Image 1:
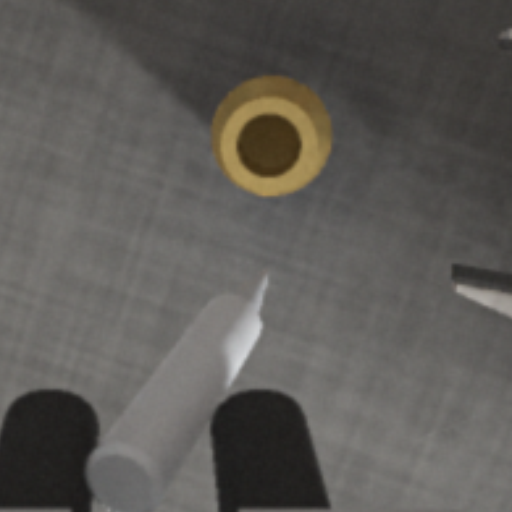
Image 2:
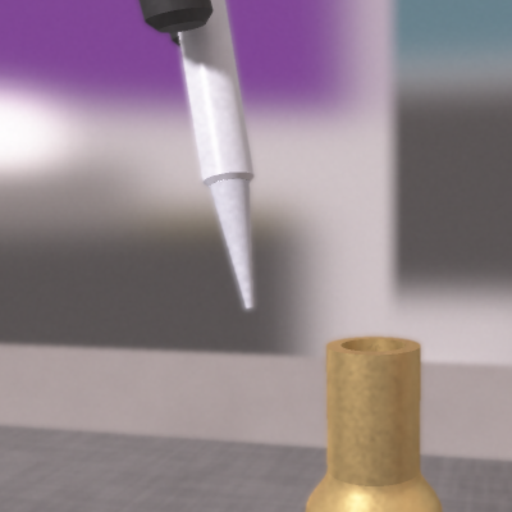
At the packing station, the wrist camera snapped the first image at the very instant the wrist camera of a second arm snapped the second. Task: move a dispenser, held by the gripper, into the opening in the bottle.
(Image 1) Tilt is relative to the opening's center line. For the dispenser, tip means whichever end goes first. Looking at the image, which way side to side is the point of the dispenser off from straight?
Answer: Right

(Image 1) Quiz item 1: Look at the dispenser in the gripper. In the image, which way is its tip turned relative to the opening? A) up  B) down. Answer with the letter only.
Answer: A

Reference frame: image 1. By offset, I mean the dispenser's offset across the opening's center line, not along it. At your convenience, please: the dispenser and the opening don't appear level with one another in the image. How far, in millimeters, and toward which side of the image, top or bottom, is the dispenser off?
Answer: Toward the bottom, 24.3 mm

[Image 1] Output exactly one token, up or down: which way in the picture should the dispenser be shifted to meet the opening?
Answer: up
